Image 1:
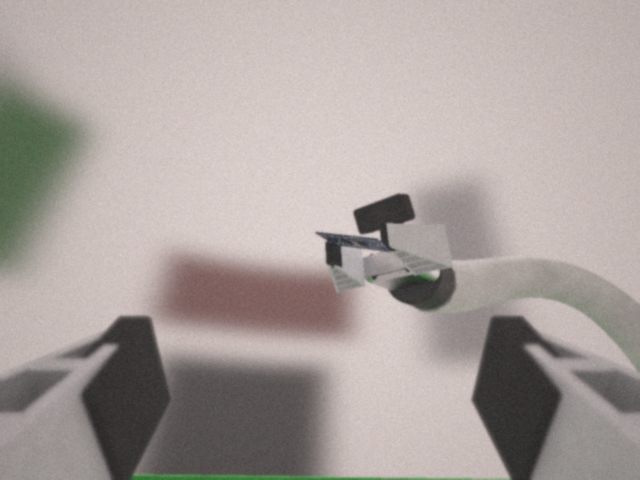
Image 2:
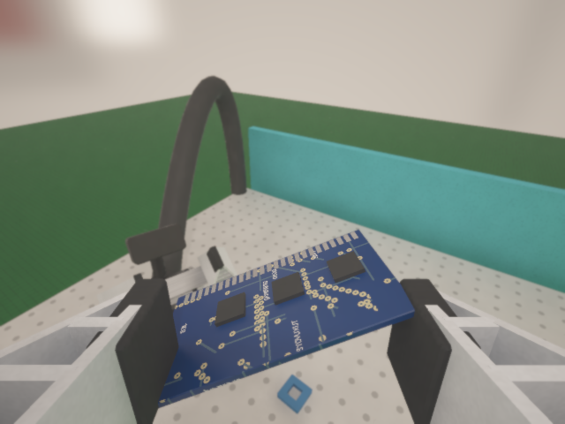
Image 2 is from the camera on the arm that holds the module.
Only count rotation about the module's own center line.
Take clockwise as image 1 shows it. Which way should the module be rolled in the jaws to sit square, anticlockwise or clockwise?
Anticlockwise
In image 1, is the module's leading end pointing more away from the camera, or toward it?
Toward
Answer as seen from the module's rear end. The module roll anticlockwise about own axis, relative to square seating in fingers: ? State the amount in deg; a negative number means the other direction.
+21
